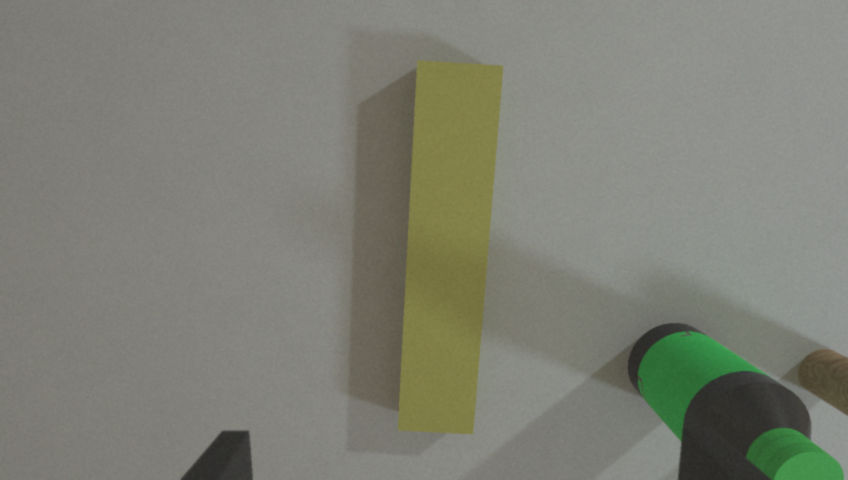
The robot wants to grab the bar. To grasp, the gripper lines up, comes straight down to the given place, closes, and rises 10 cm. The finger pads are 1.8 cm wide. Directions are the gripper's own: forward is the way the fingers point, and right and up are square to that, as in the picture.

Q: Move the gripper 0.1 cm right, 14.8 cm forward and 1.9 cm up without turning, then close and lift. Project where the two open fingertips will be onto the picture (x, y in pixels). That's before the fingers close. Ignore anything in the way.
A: (344, 259) and (544, 257)

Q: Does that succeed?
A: No.
